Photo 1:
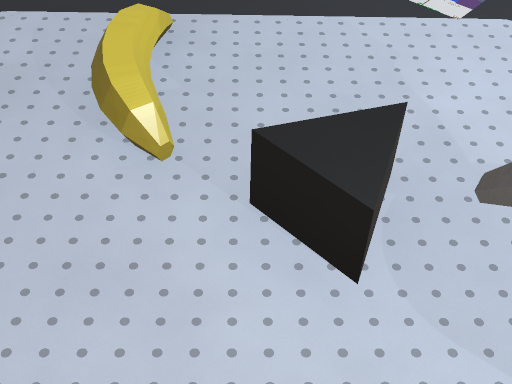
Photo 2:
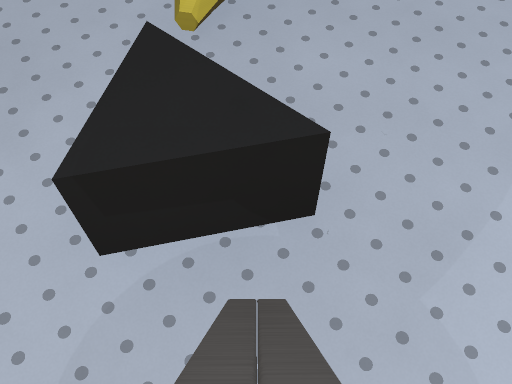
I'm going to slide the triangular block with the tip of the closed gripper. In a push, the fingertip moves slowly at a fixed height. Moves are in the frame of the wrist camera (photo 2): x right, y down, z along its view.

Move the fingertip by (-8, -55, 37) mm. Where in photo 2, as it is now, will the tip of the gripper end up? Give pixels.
(232, 104)

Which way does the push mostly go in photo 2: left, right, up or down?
up

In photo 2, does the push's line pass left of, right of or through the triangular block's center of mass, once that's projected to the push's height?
Right of it

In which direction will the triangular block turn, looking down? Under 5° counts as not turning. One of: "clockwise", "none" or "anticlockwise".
anticlockwise

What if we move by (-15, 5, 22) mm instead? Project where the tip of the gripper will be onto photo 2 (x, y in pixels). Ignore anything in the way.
(202, 304)

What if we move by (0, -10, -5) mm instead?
(256, 269)

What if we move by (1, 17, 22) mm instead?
(258, 346)
